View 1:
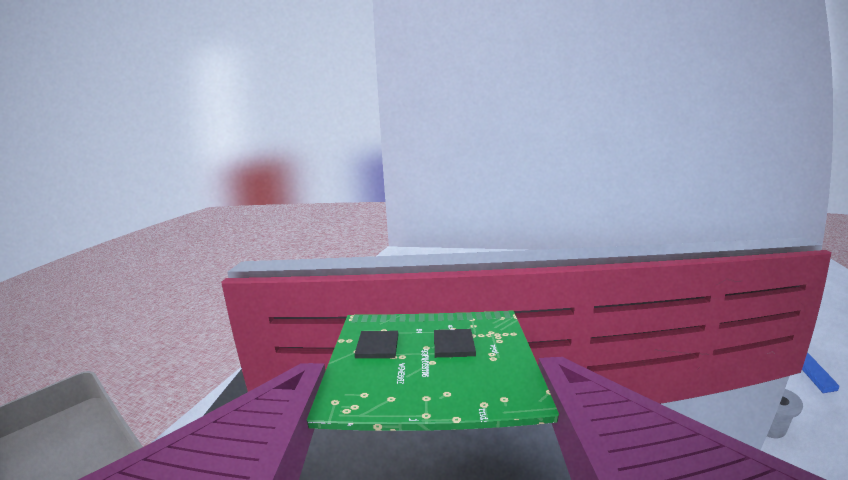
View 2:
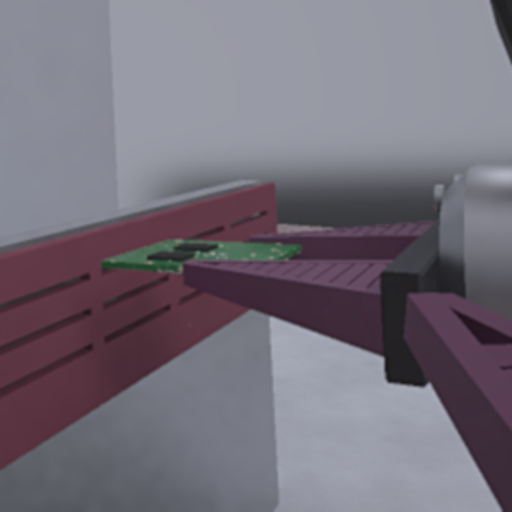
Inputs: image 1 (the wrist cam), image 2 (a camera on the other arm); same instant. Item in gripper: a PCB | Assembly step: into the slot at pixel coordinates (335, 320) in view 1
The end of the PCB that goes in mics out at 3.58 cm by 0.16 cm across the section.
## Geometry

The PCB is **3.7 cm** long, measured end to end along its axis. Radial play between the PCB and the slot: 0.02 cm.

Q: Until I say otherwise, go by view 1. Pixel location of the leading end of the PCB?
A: x=430, y=316
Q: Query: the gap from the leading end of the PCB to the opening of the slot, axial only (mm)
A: 10.6 mm
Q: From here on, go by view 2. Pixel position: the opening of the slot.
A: x=46, y=292
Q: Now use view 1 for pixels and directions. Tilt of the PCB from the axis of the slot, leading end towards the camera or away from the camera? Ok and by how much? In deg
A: away, 1°
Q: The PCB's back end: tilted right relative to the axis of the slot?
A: yes
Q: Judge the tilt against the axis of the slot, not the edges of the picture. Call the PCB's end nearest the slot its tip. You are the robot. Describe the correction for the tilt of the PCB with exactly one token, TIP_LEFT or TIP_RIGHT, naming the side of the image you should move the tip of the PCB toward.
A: TIP_RIGHT
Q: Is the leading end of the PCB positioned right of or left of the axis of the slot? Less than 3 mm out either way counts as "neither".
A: right
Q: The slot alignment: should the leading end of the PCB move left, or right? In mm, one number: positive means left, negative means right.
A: 20.7
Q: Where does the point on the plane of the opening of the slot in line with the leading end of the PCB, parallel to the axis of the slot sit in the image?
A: x=431, y=297
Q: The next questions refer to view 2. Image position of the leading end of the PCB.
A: x=137, y=252
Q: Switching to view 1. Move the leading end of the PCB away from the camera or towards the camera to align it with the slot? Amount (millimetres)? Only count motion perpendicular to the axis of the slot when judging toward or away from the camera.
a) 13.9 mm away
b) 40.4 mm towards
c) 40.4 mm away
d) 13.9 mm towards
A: a
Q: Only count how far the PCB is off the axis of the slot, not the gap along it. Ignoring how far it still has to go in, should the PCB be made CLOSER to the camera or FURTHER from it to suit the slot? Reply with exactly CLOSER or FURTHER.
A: FURTHER
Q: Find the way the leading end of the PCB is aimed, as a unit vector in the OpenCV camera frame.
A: [0.02, -0.27, 0.96]
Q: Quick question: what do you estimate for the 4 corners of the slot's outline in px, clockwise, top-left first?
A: x=268, y=316, x=406, y=315, x=407, y=322, x=269, y=323
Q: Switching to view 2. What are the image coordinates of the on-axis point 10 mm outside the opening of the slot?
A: x=81, y=296
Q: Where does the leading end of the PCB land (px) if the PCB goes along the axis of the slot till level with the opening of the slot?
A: x=102, y=250
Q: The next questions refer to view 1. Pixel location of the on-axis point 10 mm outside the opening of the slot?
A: x=325, y=339
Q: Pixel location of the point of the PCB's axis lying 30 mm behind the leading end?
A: x=432, y=398
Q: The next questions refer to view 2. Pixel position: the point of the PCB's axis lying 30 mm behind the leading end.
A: x=250, y=258
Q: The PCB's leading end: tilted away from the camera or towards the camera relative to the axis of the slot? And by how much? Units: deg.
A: towards, 2°
